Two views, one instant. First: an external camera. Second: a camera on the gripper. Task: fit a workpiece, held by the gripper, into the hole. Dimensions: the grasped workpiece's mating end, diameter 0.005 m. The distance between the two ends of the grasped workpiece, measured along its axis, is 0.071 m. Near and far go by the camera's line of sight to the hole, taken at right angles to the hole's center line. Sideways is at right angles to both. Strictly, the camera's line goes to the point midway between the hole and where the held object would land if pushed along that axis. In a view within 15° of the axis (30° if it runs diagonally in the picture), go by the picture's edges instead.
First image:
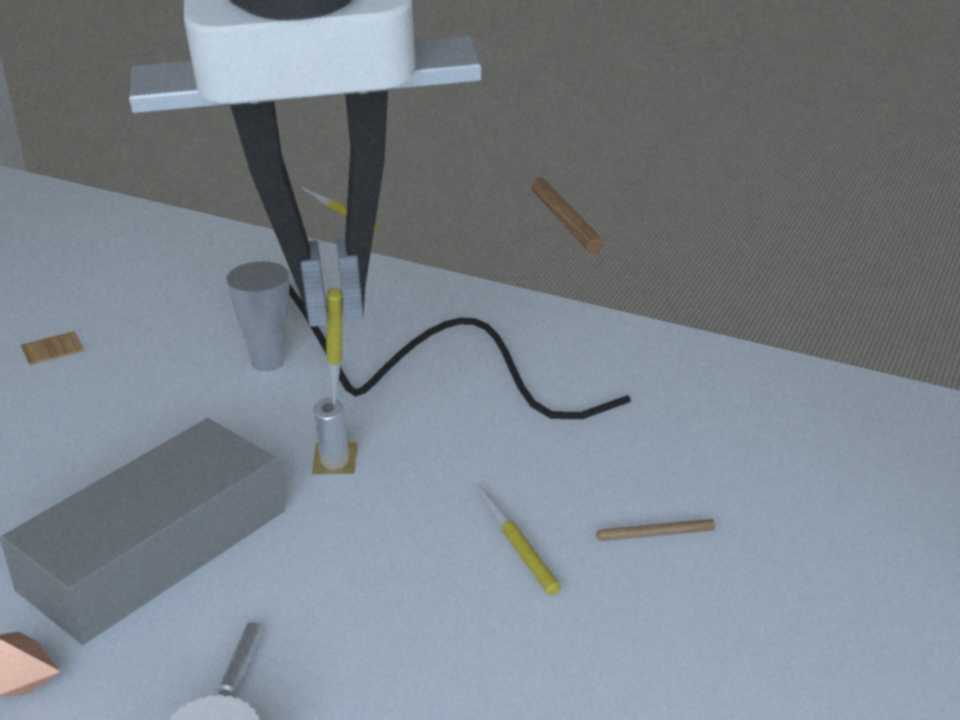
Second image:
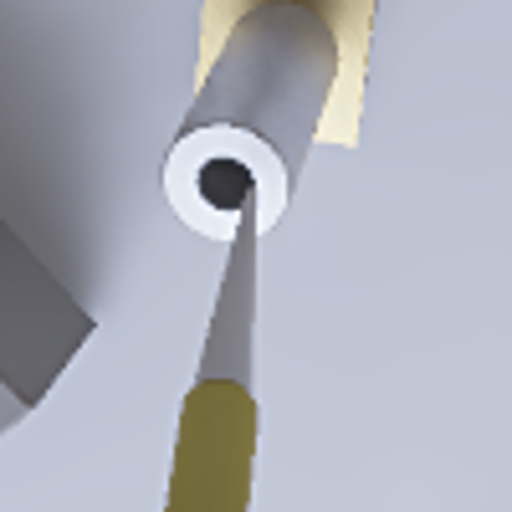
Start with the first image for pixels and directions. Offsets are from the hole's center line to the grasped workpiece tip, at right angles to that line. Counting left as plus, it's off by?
-3 mm
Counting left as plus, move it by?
3 mm
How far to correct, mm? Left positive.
3 mm
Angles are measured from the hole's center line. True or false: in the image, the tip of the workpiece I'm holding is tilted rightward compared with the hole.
False
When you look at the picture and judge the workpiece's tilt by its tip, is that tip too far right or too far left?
The tip is too far left.
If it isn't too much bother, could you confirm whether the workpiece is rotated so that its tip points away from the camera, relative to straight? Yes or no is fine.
Yes
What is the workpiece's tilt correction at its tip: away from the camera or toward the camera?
The tip needs 8° toward the camera.
